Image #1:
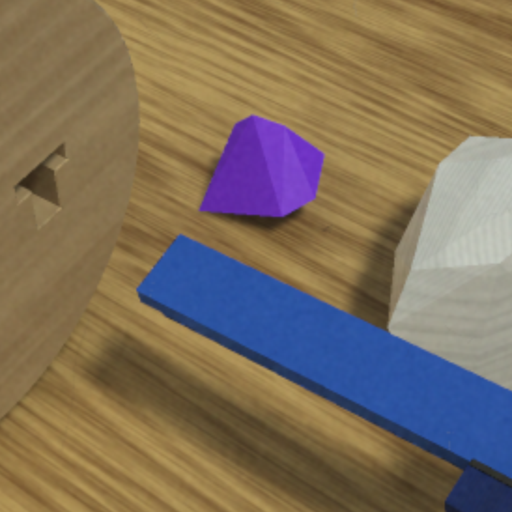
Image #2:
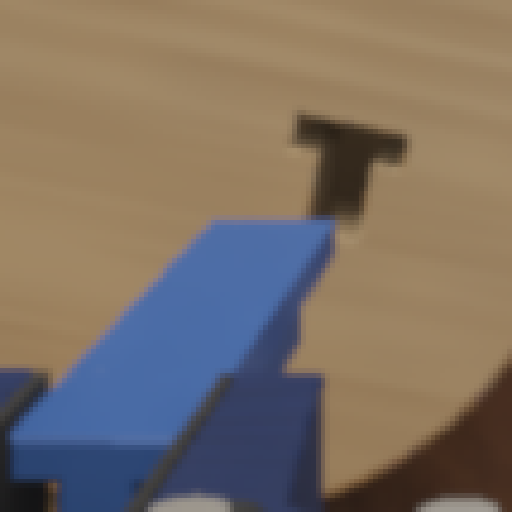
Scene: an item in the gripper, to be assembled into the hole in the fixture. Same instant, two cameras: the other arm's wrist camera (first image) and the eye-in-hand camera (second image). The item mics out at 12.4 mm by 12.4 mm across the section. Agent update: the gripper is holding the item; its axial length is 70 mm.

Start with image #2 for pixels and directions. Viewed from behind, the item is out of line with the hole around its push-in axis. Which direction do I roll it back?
Clockwise
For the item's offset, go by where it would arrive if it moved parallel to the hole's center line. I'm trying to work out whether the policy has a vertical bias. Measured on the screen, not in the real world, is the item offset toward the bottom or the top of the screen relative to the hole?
Bottom
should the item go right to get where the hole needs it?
yes
